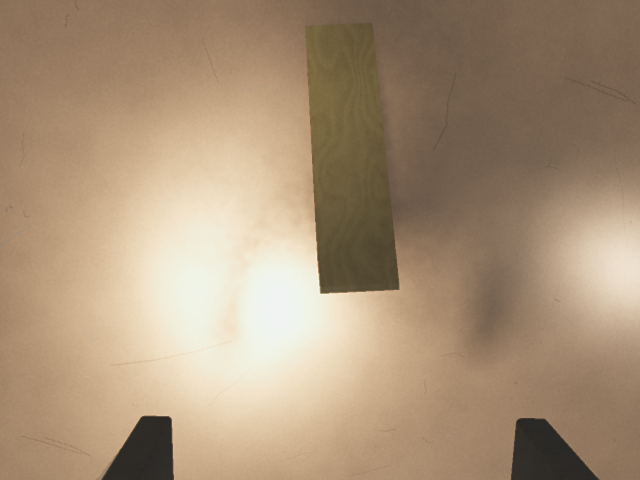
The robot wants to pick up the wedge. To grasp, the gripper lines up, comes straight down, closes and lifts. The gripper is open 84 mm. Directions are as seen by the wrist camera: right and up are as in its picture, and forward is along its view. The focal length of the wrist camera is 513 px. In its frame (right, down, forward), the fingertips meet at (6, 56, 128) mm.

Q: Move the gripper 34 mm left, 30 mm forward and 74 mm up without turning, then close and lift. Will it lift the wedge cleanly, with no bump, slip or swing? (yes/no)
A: no

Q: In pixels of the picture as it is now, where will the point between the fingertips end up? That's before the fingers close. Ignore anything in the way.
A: (226, 182)

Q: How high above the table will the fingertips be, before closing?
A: 22 mm

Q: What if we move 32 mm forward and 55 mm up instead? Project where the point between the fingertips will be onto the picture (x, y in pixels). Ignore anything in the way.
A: (339, 242)

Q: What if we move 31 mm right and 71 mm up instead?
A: (469, 177)
